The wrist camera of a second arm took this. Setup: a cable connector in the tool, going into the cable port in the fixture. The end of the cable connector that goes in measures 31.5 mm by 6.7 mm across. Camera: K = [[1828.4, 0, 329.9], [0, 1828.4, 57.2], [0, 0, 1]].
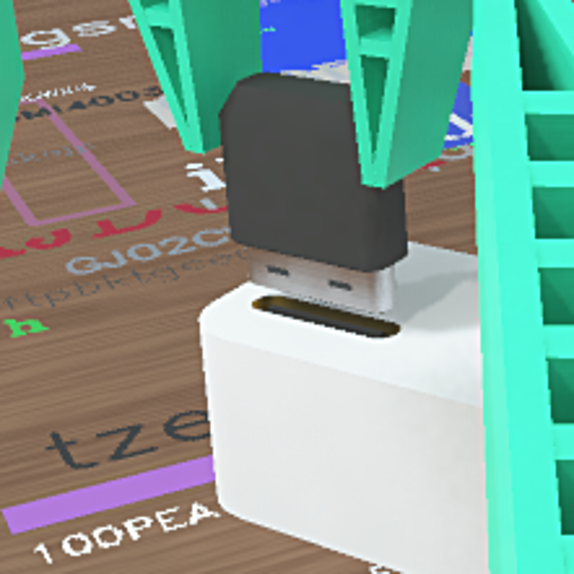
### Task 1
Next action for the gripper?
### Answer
It's lined up and straight, so slide it straight in.
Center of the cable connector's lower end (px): [321, 292]
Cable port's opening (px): [324, 316]
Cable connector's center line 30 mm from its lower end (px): [308, 134]
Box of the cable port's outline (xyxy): [244, 292, 408, 341]
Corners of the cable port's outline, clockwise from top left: [244, 306], [268, 292], [408, 325], [385, 341]
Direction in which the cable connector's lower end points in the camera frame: [0.07, 0.96, 0.28]
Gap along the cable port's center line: 5 mm
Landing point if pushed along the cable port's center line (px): [323, 316]
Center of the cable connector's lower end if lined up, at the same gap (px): [322, 291]
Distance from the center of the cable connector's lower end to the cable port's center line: 0 mm
